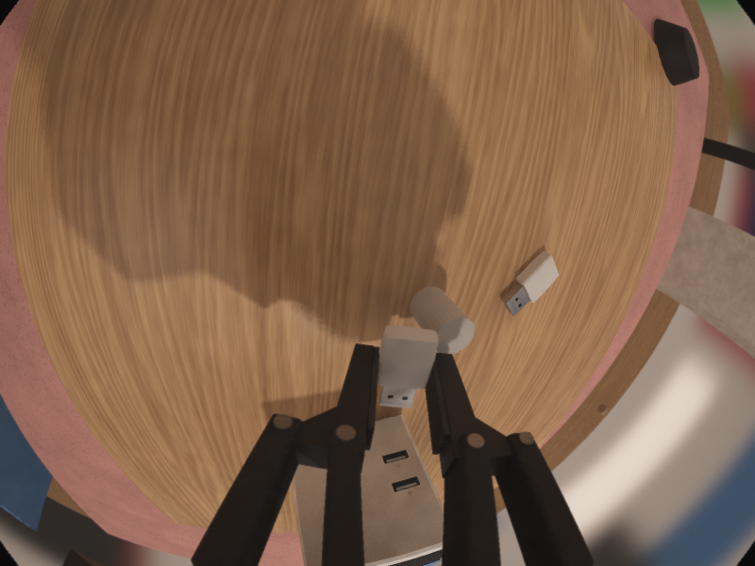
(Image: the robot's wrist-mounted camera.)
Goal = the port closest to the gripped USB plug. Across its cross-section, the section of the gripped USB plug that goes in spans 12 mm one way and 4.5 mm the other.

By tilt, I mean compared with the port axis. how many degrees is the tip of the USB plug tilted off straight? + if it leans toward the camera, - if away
+3°
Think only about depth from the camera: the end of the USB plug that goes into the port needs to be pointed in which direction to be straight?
Away from the camera
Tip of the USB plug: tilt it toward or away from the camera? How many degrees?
Away, 3°
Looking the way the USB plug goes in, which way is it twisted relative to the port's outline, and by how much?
Clockwise, 18°
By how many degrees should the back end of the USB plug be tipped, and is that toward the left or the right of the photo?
9°, toward the left.
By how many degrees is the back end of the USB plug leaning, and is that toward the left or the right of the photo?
9°, toward the right.
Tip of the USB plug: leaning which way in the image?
Left
